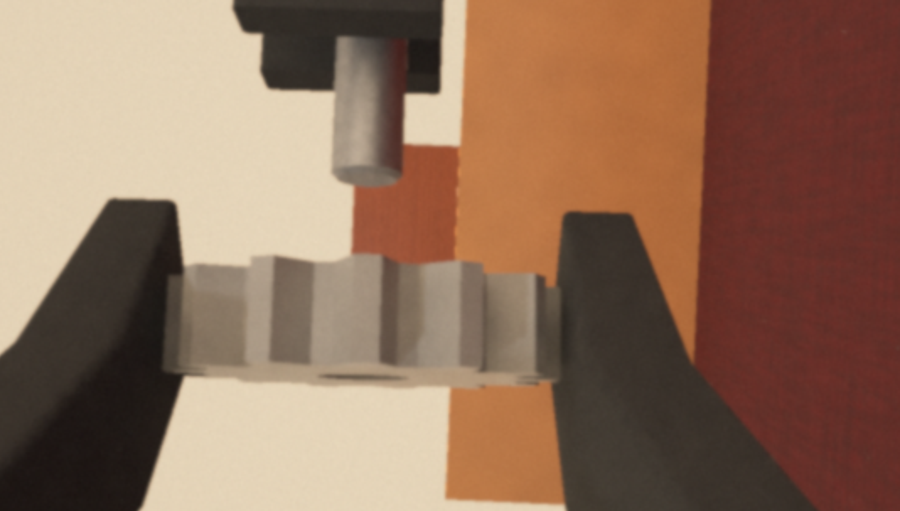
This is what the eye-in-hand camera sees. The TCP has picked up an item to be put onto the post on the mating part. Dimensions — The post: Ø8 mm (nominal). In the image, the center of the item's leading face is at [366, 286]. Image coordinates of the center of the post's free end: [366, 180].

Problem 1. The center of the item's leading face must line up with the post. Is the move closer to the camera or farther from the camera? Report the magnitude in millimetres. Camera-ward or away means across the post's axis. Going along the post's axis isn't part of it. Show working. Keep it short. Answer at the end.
Leading end at [366, 286], post at [366, 180]
Gap along the axis ≈ 11.4 mm
Pushed straight on, it lands at [370, 188]
Its miss has a component of 7.8 px farther from the camera
Scale that way ≈ 2.04 px/mm
Offset = 7.8 / 2.04 = 3.8 mm
Final answer: closer, 3.8 mm

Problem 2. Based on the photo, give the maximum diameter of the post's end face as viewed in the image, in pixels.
60 px

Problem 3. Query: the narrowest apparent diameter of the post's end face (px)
14 px

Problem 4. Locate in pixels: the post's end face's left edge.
[336, 178]

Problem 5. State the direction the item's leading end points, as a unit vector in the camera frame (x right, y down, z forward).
[0.02, -0.98, 0.18]

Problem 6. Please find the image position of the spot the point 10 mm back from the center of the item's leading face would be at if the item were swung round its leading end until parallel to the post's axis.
[362, 376]

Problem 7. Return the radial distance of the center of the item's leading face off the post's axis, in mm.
3.9 mm

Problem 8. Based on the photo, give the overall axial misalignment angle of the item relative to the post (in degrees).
1°
